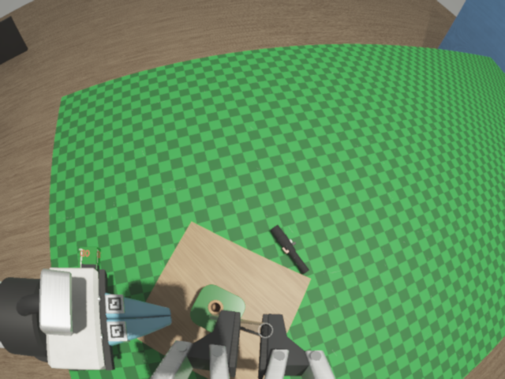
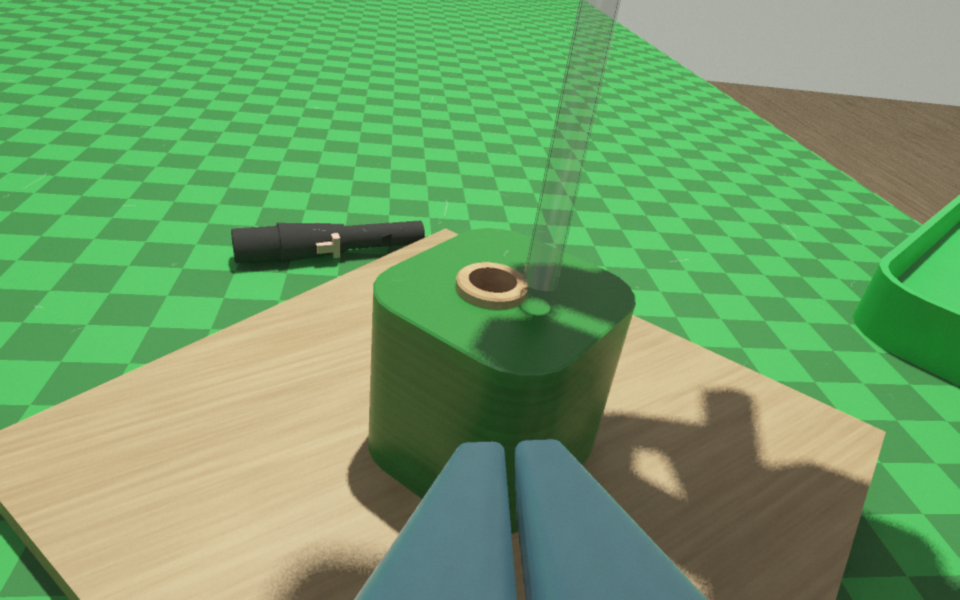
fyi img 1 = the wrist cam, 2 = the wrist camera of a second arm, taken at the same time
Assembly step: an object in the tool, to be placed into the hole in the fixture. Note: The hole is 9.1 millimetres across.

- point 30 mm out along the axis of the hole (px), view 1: (213, 307)
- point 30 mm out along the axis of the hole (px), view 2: (517, 118)
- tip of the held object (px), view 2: (539, 284)

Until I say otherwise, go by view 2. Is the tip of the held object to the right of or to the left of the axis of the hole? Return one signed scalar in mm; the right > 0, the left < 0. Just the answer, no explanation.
8

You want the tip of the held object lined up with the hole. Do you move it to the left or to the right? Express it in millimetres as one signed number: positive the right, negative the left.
-8
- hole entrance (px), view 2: (492, 279)

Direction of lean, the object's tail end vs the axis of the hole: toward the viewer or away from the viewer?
away
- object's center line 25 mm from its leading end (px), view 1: (218, 318)
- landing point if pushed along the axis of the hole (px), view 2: (537, 293)
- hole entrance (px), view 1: (215, 307)

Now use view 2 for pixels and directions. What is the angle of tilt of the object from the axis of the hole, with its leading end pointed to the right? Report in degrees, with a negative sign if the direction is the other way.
-1

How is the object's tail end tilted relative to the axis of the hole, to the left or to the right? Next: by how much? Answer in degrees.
right, 1 degree
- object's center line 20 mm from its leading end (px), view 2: (563, 173)

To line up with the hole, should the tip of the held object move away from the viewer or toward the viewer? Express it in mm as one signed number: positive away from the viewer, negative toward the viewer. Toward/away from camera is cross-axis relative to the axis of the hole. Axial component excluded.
2

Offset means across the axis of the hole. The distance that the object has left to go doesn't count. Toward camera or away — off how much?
2 mm toward the camera.
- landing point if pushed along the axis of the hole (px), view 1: (213, 316)
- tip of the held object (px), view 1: (213, 316)
